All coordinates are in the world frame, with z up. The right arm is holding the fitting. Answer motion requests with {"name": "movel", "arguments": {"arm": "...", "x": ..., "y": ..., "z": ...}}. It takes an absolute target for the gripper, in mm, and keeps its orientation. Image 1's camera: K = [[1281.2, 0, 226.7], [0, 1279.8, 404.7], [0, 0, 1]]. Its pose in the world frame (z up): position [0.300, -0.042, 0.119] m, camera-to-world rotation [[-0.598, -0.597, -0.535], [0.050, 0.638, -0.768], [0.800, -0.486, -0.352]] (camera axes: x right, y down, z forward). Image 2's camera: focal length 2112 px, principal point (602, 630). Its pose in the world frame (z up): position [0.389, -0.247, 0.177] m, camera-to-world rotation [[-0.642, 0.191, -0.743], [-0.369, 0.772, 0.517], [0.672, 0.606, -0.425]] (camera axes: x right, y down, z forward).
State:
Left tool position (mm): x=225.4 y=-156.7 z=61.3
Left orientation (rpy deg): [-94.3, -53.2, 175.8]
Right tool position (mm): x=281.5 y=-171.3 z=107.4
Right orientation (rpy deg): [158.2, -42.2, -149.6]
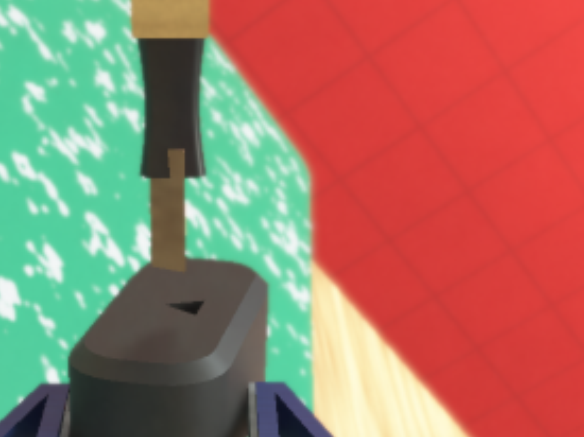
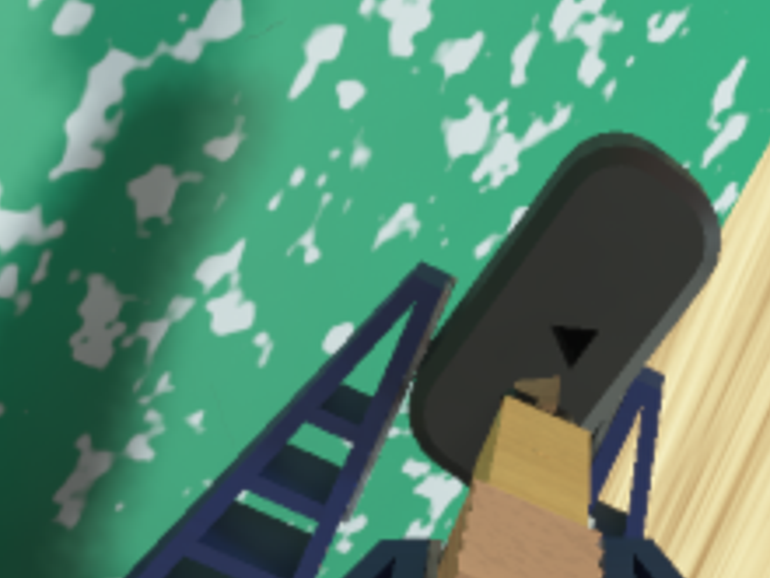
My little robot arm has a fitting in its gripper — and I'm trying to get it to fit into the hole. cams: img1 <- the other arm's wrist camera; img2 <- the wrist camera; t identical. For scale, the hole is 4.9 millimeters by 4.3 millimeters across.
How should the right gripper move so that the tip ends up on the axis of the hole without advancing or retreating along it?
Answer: {"name": "movel", "arguments": {"arm": "right", "x": 279.5, "y": -175.7, "z": 108.0}}
